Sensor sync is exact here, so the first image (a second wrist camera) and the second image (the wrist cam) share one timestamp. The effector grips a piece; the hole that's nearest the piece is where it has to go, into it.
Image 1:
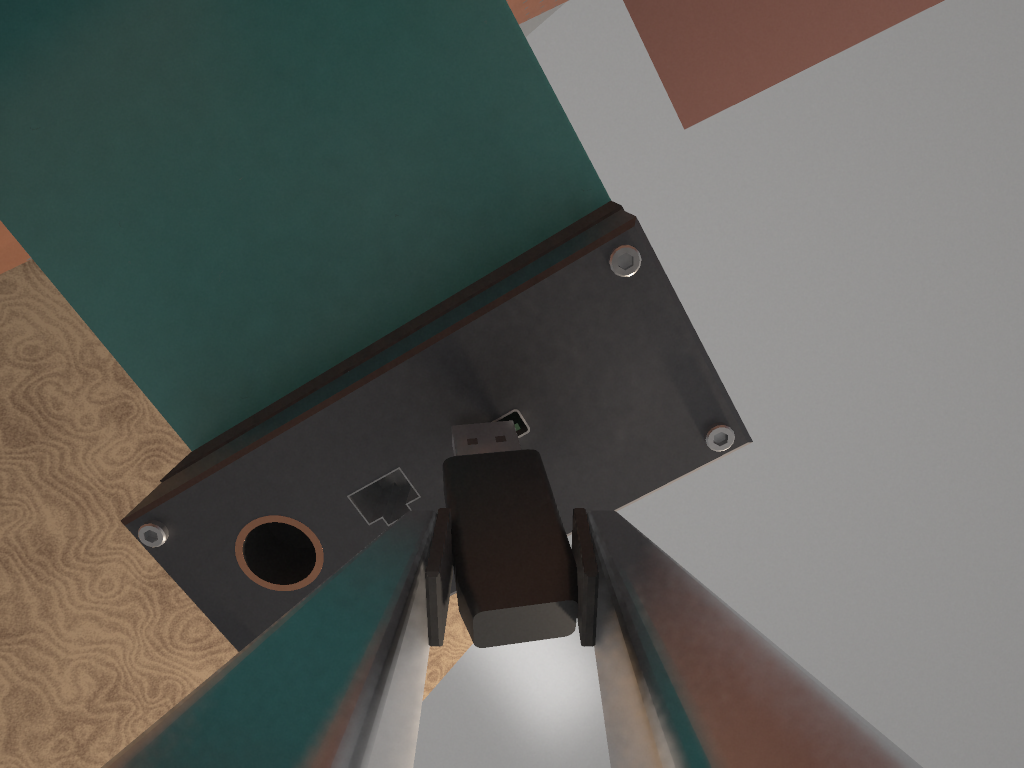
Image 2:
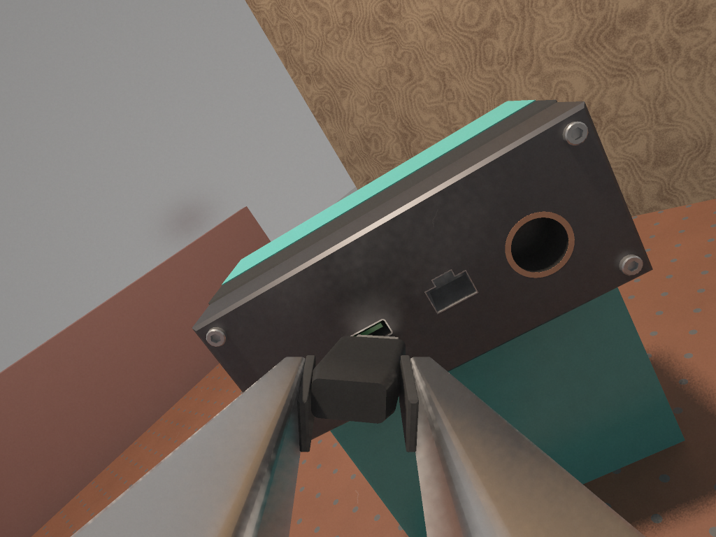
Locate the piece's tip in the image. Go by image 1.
[482, 431]
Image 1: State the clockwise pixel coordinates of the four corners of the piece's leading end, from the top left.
[451, 424], [513, 419], [512, 438], [452, 443]
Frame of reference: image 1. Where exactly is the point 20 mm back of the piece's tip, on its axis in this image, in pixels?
[498, 502]
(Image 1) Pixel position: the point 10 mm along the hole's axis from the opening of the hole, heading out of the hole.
[494, 457]
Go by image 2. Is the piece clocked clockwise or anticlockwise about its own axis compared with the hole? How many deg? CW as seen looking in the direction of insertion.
Clockwise, 31°
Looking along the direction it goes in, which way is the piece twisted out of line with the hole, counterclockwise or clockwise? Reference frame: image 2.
It's twisted 31° clockwise out of line.
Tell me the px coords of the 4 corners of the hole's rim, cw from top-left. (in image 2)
[346, 339], [383, 319], [391, 332], [355, 352]
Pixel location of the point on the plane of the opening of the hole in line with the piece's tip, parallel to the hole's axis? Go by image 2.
[377, 340]
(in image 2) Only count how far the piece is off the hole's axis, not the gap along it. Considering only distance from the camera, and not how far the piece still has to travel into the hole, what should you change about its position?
Move it closer to the camera
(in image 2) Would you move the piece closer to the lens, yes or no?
Yes
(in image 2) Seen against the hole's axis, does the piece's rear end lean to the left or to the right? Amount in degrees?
Left, 9°
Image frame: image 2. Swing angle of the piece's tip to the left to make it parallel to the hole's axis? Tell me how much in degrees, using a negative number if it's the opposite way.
9
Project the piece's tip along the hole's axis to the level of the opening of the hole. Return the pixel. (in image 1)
[482, 428]
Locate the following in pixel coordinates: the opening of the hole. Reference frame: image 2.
[369, 336]
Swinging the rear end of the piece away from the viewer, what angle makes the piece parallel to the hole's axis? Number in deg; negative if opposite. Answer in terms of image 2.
15
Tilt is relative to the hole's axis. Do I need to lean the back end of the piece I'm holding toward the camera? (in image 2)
No.
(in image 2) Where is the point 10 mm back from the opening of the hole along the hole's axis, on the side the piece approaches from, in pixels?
[369, 353]
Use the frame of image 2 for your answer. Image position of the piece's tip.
[377, 343]
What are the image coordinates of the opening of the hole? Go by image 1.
[495, 435]
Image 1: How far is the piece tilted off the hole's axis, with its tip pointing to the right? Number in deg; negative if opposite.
-11
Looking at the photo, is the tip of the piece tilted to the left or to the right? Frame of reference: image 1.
To the left.
